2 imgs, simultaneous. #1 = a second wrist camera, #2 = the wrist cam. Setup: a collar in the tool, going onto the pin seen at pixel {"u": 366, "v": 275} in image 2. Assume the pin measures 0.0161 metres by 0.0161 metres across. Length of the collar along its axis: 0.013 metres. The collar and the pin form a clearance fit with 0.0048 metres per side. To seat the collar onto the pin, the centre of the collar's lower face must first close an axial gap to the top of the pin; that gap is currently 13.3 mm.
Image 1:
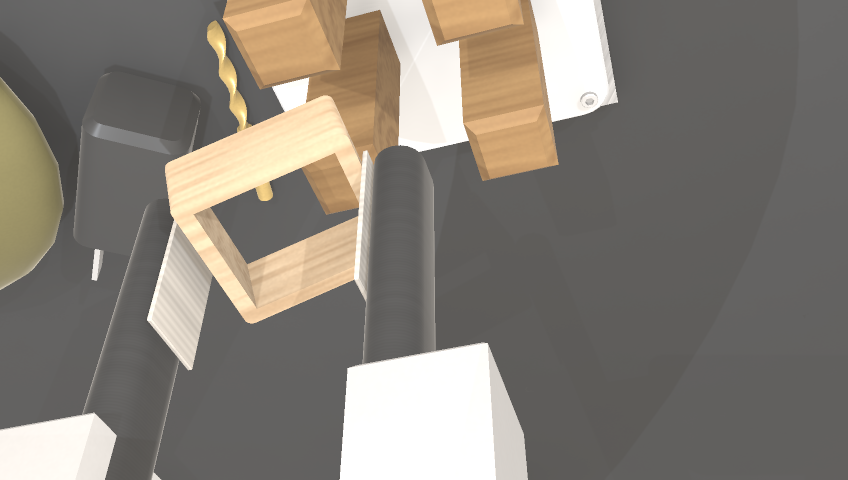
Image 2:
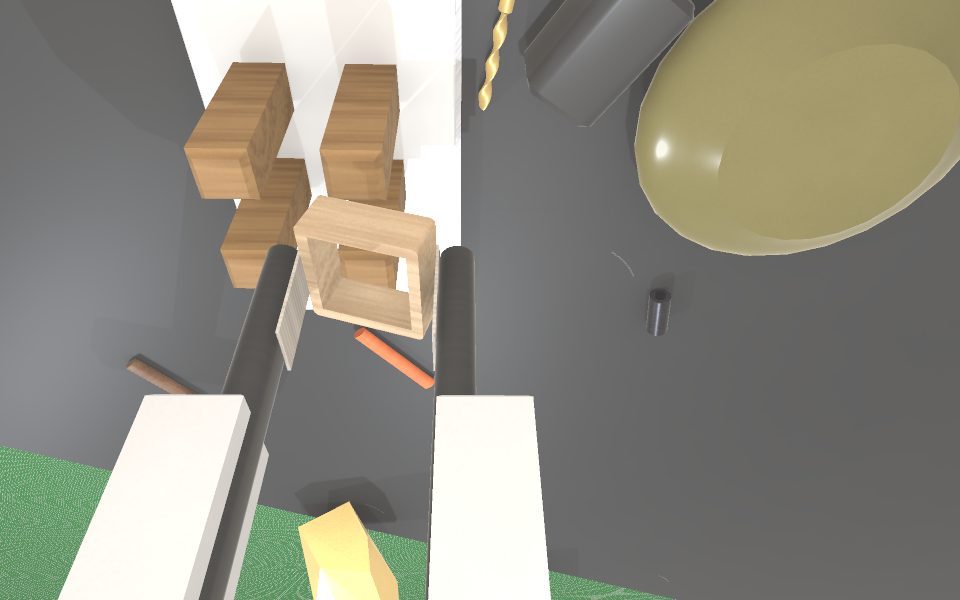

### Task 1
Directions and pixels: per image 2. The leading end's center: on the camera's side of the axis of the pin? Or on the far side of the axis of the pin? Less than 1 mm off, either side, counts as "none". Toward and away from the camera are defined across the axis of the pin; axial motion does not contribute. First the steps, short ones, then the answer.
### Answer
Image 2: leading end at [380, 253], pin at [366, 275]
Image 1: leading end at [281, 192], pin at [281, 51]
Let g be the gap along the axis, d the offset away from image 2's camera, and s the offset to the right in image 2
s ≈ 3.0 mm
In image 2 it looks -6.4 mm out along the axis: 0.7 g + 0.71 d - 0.01 s = -6.4
In image 1 it looks 25.4 mm out along the axis: 0.58 g - 0.77 d + 0.27 s = 25.4
Solving: g = 13.2 mm, d = -22.0 mm
Final answer: Camera's side
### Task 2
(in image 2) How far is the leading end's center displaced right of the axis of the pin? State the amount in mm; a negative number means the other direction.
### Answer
+3.0
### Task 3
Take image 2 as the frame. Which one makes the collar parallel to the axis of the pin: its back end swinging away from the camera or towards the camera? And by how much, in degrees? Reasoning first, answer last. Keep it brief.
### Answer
Leading end at [380, 253]
10 mm back along its center line: [365, 278]
If it were straight, that would be at [377, 279]
The difference has a component of 1.9 px away from the camera
At about 2.78 px/mm, that's 1.9 / 2.78 = 0.7 mm
Its back end leans asin(0.7 / 10) = 4° that way, so its leading end points towards the camera
Final answer: 4 deg towards
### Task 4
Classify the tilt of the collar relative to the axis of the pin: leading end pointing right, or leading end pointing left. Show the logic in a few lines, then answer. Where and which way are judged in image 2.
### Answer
Leading end at [380, 253]
10 mm back along its center line: [365, 278]
If it were straight, that would be at [377, 279]
The difference has a component of 11.4 px left
At about 3.97 px/mm, that's 11.4 / 3.97 = 2.9 mm
Its back end leans asin(2.9 / 10) = 17° that way, so its leading end points right
Final answer: Right
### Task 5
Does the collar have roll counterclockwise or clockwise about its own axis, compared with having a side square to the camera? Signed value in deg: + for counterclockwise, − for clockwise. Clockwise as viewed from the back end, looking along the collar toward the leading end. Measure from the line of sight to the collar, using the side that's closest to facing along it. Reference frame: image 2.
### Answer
+27
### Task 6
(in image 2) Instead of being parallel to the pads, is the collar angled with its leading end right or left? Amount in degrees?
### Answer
17 deg right
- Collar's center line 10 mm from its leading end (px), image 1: [291, 225]
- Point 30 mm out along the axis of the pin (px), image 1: [261, 163]
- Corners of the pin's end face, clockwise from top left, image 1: [236, 31], [300, 15], [325, 70], [264, 85]
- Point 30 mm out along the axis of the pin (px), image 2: [354, 351]
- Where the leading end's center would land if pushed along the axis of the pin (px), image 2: [385, 221]
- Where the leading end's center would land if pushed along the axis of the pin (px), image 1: [288, 145]
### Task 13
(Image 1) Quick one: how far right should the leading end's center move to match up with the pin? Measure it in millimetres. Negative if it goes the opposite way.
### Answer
-4.1
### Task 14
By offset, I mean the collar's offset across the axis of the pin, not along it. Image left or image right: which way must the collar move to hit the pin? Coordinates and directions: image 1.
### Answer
Image left
